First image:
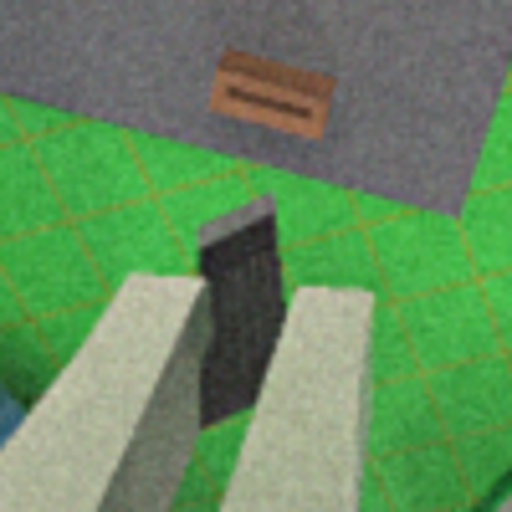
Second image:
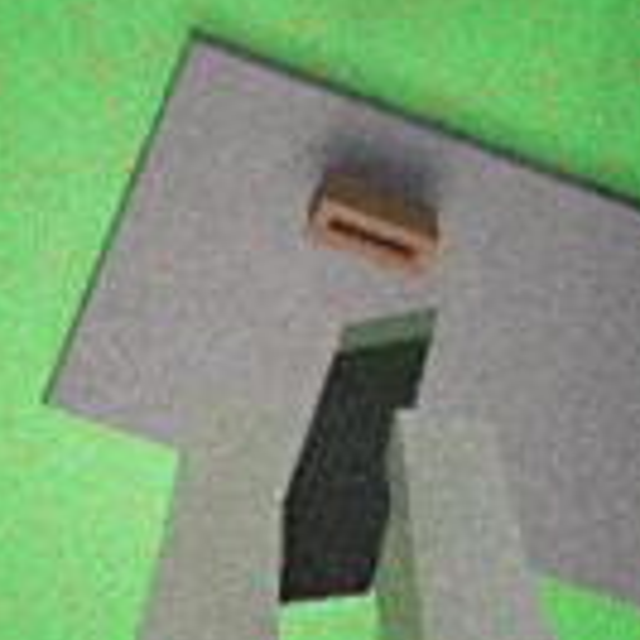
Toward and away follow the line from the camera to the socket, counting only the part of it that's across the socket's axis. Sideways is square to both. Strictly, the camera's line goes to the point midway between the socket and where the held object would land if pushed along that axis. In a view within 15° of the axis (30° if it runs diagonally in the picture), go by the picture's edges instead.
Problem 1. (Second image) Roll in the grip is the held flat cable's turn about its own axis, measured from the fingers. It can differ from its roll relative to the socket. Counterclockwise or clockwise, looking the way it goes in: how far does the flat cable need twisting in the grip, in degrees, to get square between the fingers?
clockwise, 26.3 degrees
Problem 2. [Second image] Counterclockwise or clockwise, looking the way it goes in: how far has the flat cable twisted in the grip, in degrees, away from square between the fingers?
counterclockwise, 26.3 degrees
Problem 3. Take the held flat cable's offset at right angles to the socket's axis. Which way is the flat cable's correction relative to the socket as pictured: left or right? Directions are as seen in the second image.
Left
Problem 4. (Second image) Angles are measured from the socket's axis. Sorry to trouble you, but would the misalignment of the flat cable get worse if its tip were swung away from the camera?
Yes
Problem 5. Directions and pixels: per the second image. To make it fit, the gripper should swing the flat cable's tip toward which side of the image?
Left
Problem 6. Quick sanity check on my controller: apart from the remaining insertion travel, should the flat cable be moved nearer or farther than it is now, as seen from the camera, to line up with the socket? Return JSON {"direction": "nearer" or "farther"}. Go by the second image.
{"direction": "farther"}
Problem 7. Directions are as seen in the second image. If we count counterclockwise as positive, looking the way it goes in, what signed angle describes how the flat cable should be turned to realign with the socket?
-40.6°
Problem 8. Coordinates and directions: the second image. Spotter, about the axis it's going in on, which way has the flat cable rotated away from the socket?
Counterclockwise
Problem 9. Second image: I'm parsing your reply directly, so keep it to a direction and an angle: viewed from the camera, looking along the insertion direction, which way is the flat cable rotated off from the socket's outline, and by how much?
counterclockwise 40.6°
